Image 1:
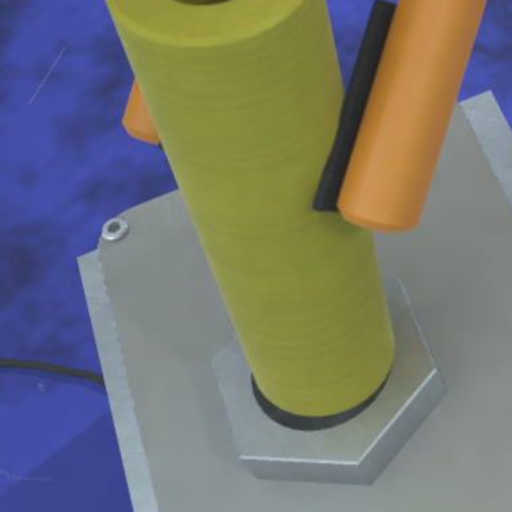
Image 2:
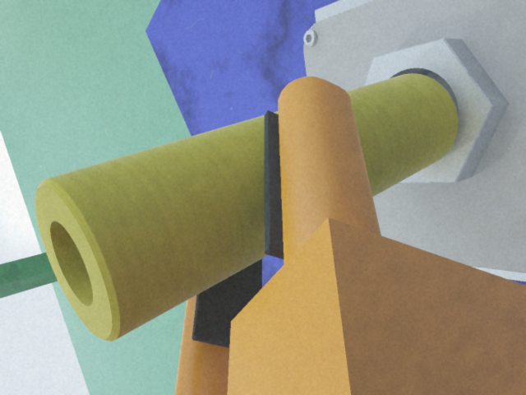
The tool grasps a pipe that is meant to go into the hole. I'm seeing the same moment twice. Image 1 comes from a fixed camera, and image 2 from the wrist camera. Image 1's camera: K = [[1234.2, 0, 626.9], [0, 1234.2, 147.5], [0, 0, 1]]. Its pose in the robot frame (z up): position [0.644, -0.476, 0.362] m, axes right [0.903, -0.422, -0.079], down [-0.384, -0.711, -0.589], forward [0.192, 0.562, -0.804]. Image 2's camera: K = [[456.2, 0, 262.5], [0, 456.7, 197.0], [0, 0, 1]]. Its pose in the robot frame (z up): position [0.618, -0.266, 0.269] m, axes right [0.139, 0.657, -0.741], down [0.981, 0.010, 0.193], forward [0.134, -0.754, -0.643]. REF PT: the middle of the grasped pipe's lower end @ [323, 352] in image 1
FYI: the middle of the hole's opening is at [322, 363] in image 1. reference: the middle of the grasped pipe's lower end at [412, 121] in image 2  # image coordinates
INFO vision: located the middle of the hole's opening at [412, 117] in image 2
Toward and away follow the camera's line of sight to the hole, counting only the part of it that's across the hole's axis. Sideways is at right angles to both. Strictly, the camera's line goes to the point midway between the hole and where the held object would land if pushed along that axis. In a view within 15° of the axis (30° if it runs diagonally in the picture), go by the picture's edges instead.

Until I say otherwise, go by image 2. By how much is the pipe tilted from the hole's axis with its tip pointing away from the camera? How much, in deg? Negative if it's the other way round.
-0.8

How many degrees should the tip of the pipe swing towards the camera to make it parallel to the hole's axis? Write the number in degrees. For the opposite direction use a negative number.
-0.8

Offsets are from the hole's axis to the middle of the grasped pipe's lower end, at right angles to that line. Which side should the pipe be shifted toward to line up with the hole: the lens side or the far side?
the far side

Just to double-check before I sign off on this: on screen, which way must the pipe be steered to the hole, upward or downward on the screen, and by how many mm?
Upward, 1.3 mm

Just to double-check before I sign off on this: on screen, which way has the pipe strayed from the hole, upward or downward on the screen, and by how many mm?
Downward, 1.3 mm

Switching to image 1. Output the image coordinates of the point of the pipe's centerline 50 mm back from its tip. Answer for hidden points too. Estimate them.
[280, 205]

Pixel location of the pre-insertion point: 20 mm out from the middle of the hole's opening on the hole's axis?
[292, 316]

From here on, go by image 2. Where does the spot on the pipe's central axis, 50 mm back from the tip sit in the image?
[300, 168]

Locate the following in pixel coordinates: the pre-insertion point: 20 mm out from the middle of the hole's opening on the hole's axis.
[373, 122]

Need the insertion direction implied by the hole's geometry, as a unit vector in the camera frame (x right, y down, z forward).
[0.74, -0.19, 0.64]

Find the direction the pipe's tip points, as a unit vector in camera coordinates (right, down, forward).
[0.72, -0.32, 0.61]

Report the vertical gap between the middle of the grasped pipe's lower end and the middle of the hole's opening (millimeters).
2.0 mm

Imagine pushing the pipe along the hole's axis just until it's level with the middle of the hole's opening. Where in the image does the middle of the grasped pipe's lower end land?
[415, 120]

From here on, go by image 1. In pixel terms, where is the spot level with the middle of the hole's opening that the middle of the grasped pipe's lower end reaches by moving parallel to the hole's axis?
[326, 356]

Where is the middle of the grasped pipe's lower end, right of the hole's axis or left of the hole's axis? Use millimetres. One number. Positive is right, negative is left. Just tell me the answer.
+1.4
